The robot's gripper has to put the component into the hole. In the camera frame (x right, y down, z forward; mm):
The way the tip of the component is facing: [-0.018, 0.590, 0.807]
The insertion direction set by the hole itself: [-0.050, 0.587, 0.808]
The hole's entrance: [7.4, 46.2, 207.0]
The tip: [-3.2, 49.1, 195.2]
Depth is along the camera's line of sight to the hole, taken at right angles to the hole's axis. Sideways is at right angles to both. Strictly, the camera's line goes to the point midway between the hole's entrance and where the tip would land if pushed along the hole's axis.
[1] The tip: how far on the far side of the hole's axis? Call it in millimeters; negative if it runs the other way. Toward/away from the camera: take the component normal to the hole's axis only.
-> -10.8

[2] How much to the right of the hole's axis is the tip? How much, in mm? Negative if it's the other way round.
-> -9.5

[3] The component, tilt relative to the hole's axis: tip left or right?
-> Right
